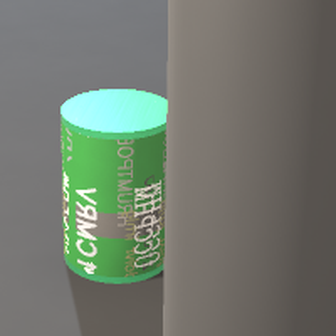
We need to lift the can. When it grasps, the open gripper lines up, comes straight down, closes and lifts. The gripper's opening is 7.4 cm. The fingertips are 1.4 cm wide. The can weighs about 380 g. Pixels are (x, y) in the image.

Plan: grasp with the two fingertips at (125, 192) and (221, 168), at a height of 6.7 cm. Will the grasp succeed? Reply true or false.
false
